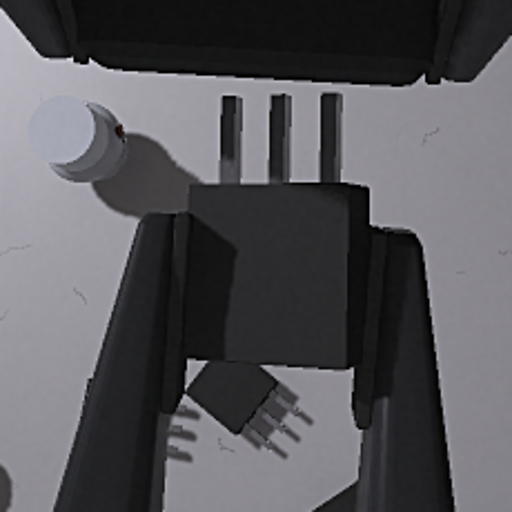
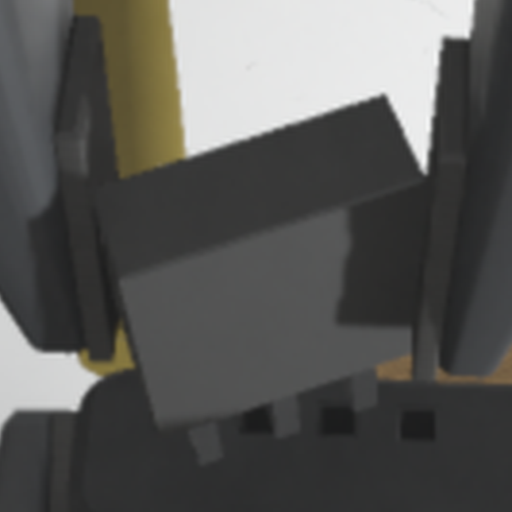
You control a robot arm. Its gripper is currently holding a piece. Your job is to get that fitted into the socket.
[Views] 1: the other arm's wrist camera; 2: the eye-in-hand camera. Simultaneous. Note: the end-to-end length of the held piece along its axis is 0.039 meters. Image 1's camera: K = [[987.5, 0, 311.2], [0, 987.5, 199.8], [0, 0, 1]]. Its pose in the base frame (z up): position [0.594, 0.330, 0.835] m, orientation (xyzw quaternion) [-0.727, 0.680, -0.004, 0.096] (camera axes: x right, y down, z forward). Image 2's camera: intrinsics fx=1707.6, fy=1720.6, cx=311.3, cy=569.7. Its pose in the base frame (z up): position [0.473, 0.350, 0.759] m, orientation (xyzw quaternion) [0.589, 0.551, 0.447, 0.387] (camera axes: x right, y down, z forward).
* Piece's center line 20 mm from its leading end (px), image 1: [278, 231]
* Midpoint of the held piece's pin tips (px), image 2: [284, 424]
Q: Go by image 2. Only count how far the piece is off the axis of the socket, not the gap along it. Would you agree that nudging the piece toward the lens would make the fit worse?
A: Yes
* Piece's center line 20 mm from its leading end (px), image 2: [271, 315]
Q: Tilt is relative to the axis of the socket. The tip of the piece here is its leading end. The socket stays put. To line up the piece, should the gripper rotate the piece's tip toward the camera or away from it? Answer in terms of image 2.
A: Rotate the tip 2° toward the camera.
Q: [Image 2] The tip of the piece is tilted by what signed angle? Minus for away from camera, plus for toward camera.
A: -2°
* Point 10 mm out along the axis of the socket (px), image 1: [244, 141]
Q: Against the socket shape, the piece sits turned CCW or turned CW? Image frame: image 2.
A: CCW
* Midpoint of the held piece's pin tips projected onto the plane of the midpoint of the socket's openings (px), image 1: [282, 74]
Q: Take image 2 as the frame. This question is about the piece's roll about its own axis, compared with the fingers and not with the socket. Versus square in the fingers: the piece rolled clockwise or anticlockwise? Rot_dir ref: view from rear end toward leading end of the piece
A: Anticlockwise
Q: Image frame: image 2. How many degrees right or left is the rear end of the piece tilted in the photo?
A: 2° left.
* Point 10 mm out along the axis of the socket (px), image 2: [338, 364]
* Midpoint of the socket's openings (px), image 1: [248, 74]
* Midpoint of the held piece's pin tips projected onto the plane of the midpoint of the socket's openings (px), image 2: [285, 440]
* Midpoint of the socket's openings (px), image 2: [338, 419]
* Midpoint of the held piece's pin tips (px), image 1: [281, 95]
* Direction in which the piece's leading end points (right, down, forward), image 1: [0.02, -1.00, 0.04]
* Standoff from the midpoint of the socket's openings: 3.0 mm
